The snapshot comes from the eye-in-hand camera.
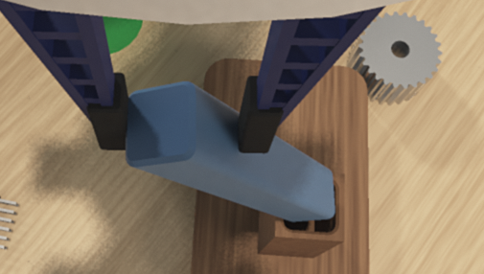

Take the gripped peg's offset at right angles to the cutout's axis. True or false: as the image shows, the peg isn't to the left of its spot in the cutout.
False

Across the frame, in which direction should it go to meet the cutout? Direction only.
right

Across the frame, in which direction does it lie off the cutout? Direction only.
left

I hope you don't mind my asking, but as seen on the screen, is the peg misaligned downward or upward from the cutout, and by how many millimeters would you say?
Upward, 2 mm

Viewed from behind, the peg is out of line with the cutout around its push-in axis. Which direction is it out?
Counterclockwise

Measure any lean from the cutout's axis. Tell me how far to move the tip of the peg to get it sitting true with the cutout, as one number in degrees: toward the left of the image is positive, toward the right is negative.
29°

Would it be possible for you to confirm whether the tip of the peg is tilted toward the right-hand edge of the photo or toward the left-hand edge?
It is tilted toward the right-hand edge.

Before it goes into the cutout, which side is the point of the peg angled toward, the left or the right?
It's angled toward the right.
